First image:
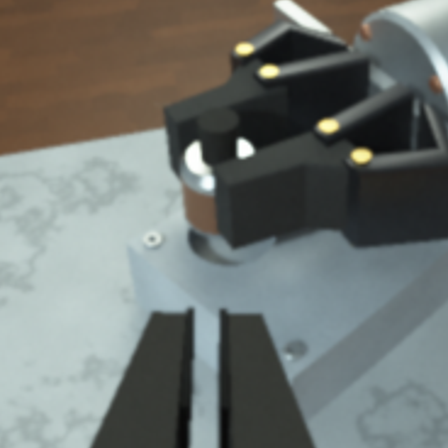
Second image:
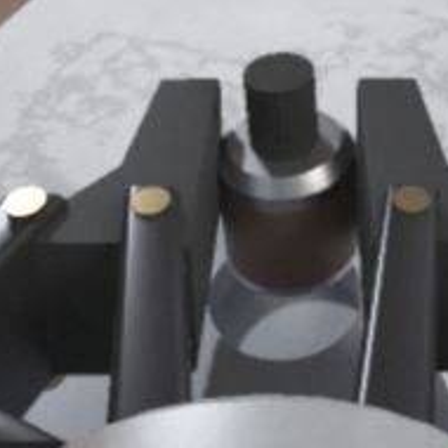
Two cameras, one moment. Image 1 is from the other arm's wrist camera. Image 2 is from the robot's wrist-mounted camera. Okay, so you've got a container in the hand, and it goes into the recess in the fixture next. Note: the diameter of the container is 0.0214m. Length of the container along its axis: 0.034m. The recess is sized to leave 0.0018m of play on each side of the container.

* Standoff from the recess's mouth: 6.5 mm
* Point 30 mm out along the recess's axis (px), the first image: [226, 150]
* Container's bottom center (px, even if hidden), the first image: [222, 216]
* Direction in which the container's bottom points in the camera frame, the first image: [0.04, 0.84, 0.54]
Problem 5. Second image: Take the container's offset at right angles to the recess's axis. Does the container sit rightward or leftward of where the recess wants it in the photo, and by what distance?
Rightward, 1.6 mm
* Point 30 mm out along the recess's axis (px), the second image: [278, 137]
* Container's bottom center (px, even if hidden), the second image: [293, 252]
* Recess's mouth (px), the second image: [285, 291]
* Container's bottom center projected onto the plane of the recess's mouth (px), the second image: [294, 283]
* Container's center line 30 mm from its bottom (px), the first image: [218, 131]
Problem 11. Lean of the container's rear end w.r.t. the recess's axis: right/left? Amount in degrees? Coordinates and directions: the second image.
Left, 2 degrees
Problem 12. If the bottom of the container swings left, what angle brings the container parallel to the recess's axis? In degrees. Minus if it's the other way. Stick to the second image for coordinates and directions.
2
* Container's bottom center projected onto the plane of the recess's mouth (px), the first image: [223, 233]
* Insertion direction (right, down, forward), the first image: [0.05, 0.86, 0.51]
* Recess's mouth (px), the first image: [231, 234]
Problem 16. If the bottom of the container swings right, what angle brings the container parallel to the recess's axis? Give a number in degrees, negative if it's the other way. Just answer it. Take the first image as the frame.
1
